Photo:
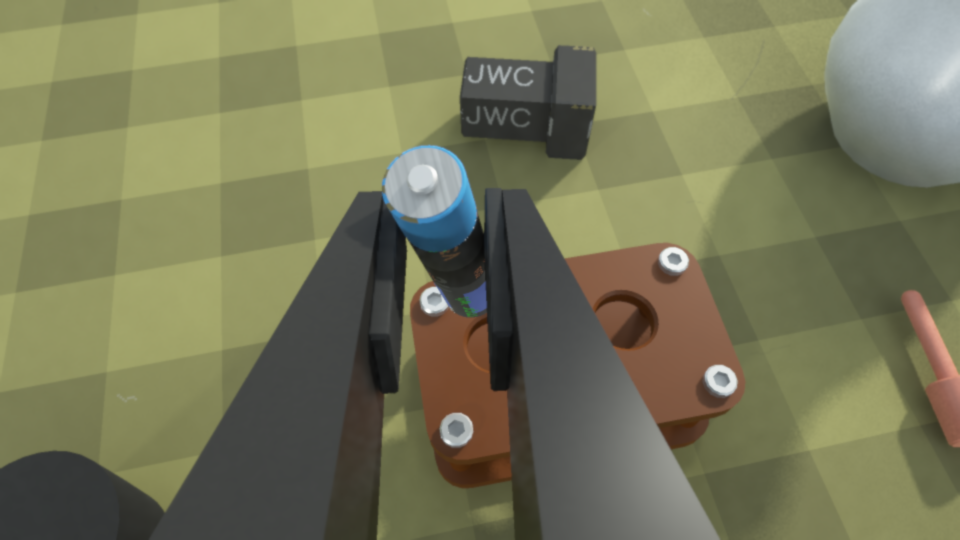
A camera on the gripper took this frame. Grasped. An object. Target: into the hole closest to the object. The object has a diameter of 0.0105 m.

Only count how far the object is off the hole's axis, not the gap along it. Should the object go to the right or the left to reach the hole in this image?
The right
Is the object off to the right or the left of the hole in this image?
The left
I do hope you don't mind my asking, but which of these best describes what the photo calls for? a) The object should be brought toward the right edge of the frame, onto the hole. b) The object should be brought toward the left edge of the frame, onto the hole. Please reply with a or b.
a
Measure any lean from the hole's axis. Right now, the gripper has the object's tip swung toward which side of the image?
Right
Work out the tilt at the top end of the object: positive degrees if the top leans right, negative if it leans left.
-6.6°
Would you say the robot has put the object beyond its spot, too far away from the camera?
Yes
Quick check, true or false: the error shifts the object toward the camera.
False
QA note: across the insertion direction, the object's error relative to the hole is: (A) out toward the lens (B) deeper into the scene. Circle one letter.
B
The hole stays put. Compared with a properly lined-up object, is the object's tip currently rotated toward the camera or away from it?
The tip is rotated 10.3° away from the camera.
